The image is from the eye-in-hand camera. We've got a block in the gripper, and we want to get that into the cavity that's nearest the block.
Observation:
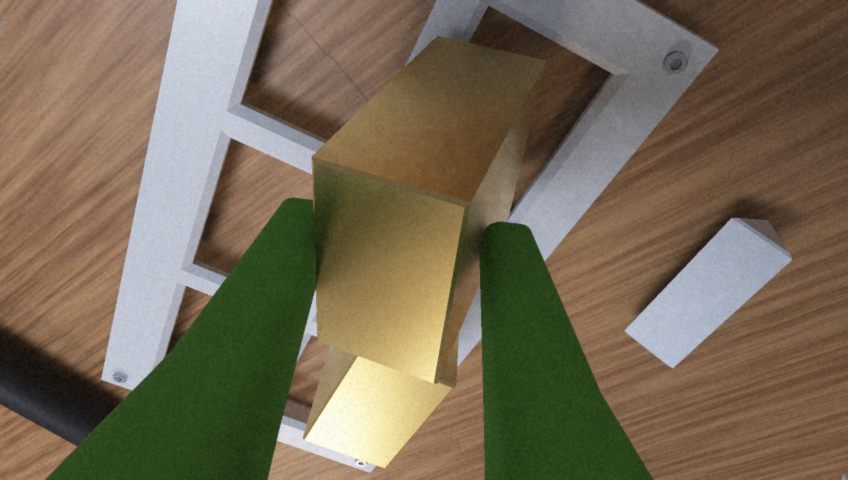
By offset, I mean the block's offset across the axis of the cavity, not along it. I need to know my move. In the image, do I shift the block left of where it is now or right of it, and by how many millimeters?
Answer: Right of it, 4.1 mm
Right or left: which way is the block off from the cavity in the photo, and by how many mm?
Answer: Left, 4.1 mm
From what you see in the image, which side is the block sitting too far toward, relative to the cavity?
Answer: The left
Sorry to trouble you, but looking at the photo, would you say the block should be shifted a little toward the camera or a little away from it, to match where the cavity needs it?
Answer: away
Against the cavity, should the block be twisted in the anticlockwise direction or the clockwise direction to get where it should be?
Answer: clockwise
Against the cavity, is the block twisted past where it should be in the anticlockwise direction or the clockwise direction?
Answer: anticlockwise
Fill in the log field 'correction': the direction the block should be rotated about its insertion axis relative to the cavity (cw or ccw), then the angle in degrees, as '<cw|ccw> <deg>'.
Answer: cw 20
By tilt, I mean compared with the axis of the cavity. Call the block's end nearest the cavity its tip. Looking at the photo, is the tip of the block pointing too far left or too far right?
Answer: It's pointing too far right.
